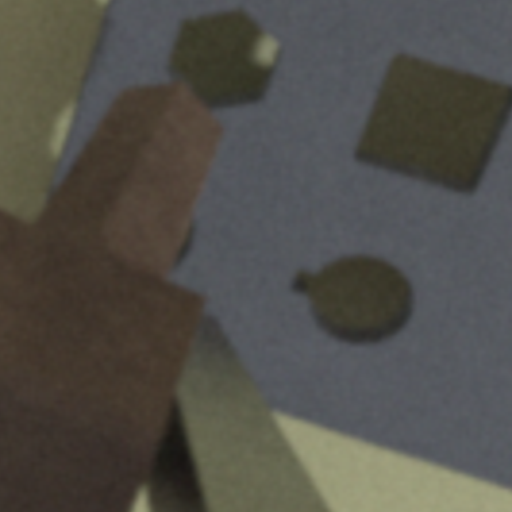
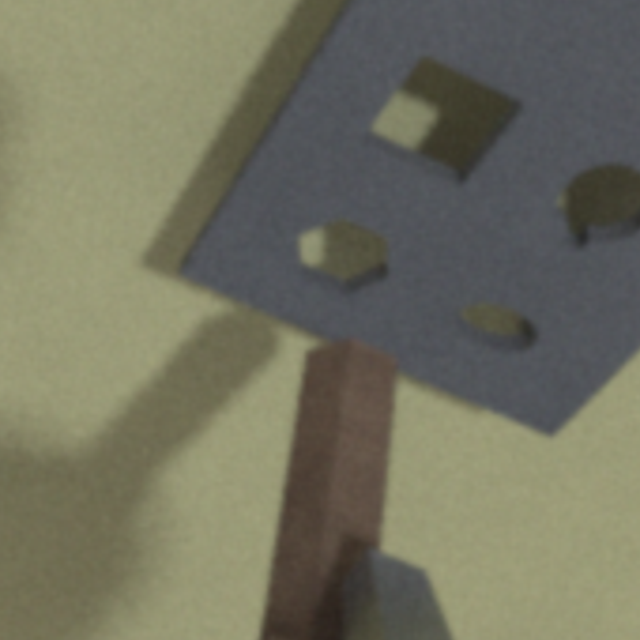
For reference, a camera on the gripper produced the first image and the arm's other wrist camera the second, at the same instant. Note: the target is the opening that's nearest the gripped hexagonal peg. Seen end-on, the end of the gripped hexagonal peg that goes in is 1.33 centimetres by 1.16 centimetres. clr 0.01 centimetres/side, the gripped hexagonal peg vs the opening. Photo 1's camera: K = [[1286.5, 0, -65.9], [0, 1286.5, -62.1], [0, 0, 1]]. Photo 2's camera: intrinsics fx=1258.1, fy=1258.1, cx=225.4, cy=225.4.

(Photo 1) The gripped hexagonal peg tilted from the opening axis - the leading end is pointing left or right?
right
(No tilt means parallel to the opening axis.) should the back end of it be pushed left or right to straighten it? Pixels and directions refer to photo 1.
right
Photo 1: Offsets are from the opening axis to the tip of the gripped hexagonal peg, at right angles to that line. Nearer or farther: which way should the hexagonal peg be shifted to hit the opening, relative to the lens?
Nearer
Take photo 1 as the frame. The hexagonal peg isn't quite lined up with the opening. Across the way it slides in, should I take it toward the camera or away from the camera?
toward
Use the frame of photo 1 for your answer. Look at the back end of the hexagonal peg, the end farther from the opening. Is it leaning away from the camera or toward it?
Toward it
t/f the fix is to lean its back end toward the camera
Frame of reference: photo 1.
false
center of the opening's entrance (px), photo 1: (222, 60)
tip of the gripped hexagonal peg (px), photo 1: (163, 135)
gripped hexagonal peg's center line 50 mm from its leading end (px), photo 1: (27, 398)
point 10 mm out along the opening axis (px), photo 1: (224, 96)
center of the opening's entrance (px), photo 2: (342, 258)
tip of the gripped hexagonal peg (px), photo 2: (351, 369)
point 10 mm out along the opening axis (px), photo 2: (341, 307)
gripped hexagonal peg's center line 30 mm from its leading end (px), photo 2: (323, 582)
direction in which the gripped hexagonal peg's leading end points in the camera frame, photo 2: [0.17, -0.72, 0.67]
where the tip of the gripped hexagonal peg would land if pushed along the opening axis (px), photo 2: (353, 297)
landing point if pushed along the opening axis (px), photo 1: (165, 82)
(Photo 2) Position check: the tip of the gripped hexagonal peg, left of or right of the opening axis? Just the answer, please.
right
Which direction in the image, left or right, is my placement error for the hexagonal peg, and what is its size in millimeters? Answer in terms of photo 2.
Right, 1.6 mm
